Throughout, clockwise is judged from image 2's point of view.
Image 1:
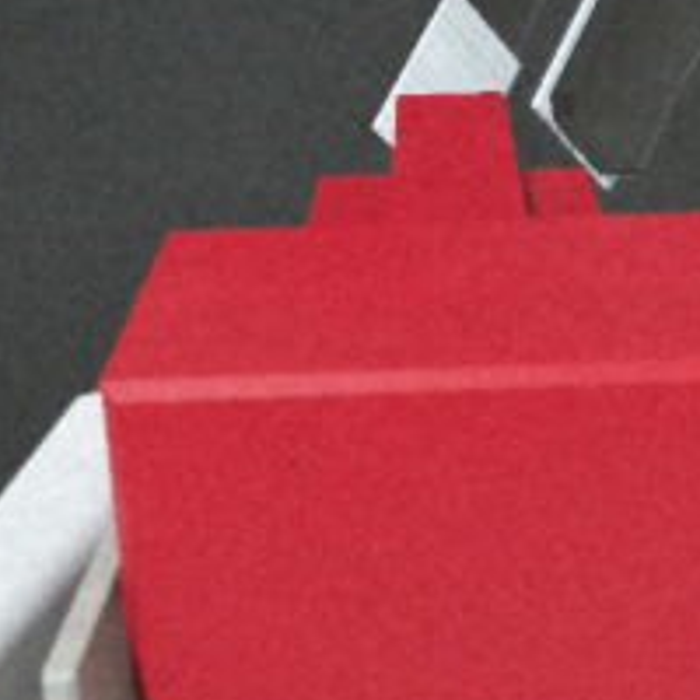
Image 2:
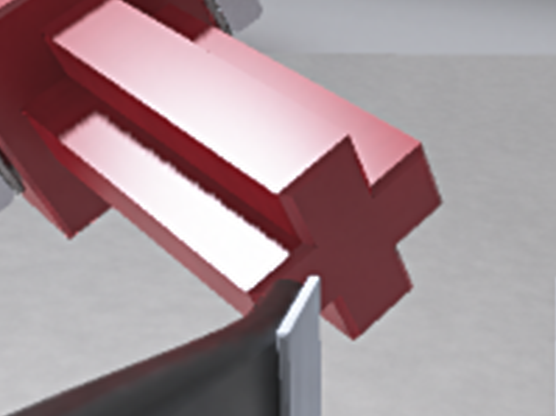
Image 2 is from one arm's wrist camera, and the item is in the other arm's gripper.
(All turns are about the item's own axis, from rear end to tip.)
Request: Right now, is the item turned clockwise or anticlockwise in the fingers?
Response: Clockwise
